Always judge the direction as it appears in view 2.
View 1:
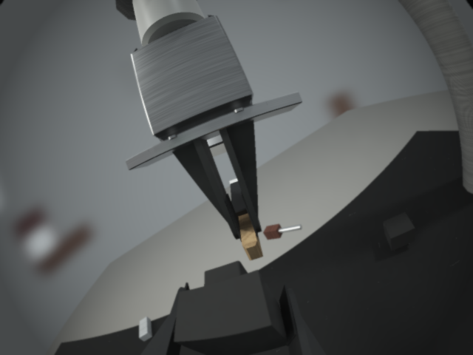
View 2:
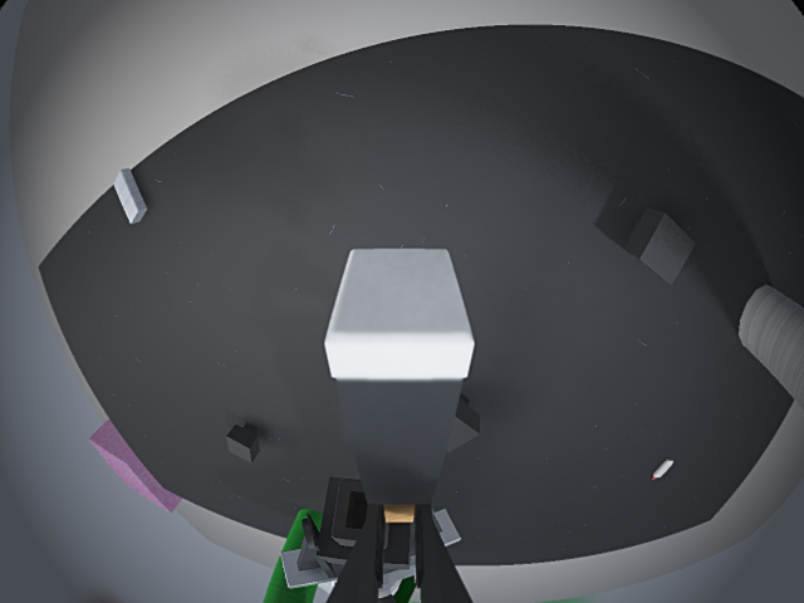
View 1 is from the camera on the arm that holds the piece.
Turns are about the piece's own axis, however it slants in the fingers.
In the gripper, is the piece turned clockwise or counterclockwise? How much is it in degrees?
Clockwise, 23 degrees
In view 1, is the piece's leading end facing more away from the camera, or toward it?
Away
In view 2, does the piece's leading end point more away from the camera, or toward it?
Toward
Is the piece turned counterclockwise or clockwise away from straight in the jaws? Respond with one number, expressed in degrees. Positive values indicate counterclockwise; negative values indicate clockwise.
-23
